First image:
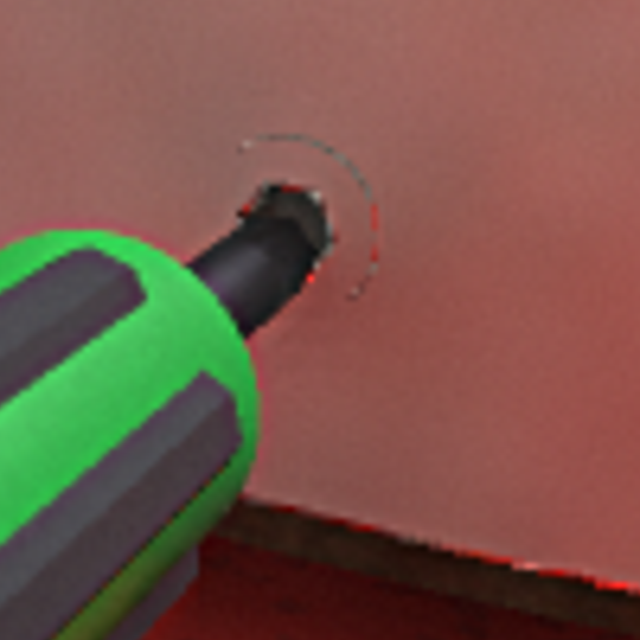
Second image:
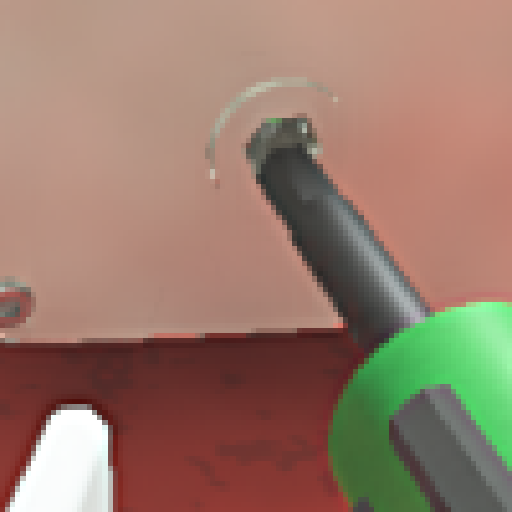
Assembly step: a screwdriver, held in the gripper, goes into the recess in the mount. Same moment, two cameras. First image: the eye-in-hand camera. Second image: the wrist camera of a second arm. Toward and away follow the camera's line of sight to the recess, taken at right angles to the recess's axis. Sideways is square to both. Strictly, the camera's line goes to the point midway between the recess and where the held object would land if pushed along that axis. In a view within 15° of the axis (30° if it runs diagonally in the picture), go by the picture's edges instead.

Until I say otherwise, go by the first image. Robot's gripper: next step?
Turn the screwdriver 12 degrees clockwise, as seen from its back end. Shift the screwdriver 1.3 mm up in the image. Then push it straight in.
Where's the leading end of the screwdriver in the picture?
(277, 253)
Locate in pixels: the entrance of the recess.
(285, 230)
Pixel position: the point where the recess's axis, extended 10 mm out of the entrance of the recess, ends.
(245, 261)
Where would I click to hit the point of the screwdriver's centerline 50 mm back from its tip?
(21, 455)
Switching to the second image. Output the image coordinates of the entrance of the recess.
(282, 149)
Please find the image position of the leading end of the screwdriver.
(286, 170)
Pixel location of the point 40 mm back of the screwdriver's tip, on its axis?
(464, 427)
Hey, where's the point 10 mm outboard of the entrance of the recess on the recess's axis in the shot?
(319, 202)
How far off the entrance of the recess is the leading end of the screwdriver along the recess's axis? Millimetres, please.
1.6 mm
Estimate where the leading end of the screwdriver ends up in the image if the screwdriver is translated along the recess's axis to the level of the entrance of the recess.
(280, 162)
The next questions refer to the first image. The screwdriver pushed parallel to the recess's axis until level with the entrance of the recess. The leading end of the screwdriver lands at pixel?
(283, 248)
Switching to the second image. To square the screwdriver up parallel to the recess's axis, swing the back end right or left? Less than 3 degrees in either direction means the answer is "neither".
neither
